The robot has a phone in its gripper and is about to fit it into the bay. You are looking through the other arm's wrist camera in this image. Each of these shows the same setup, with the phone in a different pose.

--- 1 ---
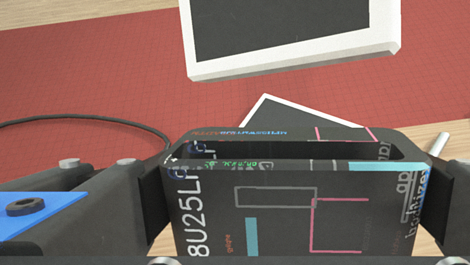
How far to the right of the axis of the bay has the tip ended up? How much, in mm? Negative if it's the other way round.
-2.0
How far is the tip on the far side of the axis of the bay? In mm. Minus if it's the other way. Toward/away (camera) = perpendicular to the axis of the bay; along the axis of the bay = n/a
+3.8
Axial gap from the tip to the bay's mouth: 22.5 mm

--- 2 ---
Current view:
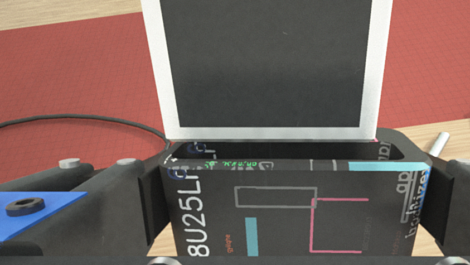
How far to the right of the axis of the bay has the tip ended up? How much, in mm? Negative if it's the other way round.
-5.0
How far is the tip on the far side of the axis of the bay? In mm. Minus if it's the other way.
+5.1
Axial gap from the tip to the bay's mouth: 2.0 mm

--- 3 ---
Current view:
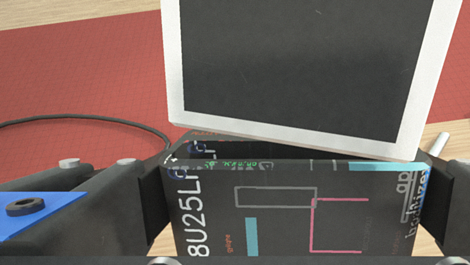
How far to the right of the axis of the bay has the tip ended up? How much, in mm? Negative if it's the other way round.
-0.3
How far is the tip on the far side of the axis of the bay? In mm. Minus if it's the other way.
-8.7
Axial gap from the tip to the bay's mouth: 6.4 mm

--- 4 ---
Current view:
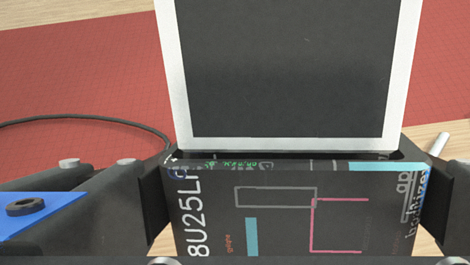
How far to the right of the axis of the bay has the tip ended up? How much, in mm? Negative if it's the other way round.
0.0
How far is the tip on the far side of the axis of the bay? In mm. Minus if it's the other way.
0.0
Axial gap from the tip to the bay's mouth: 0.6 mm
